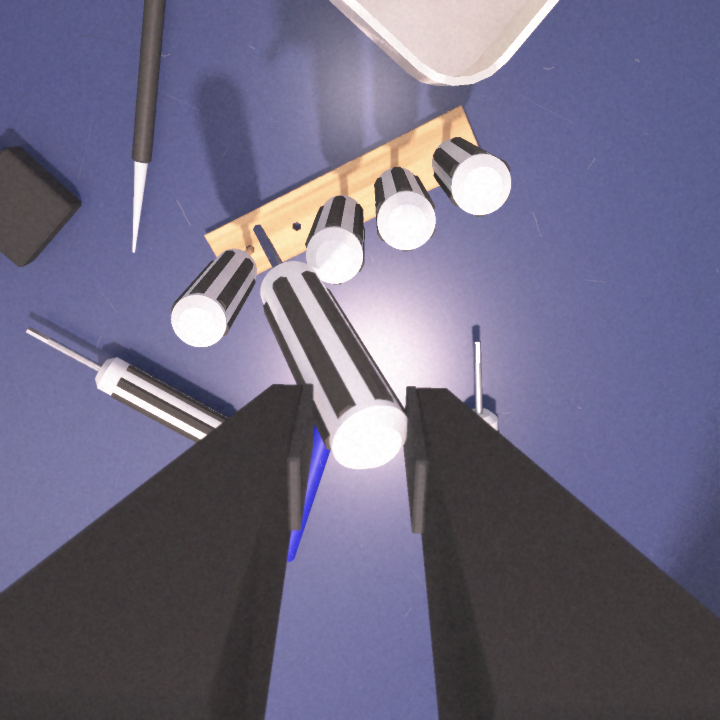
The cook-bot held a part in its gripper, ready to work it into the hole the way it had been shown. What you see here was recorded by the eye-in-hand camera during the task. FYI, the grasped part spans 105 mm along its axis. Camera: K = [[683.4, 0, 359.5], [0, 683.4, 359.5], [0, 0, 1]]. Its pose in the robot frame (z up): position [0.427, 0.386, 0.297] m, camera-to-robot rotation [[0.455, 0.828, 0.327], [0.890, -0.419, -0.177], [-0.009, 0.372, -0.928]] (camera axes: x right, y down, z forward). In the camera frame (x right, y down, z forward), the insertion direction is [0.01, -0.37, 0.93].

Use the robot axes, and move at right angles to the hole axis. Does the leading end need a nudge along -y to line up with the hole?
Yes
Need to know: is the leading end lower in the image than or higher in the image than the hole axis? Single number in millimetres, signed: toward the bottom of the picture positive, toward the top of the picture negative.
-14
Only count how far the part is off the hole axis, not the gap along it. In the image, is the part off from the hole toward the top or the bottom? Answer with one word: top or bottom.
top
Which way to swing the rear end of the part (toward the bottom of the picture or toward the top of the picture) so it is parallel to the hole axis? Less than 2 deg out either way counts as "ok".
Up
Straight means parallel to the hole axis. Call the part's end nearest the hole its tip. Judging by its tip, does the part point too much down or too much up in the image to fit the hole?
up
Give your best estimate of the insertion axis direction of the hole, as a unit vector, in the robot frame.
[0.00, 0.00, -1.00]
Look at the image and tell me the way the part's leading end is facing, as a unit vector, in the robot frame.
[-0.37, -0.20, -0.91]
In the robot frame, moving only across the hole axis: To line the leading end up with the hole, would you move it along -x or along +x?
+x
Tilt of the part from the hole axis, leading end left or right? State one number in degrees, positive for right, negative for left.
-20
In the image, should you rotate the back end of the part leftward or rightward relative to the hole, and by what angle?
Leftward, 20°
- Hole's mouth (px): (296, 226)
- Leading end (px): (257, 228)
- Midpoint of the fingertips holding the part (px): (359, 415)
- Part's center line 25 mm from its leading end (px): (277, 264)
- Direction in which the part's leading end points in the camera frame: [-0.34, -0.56, 0.76]
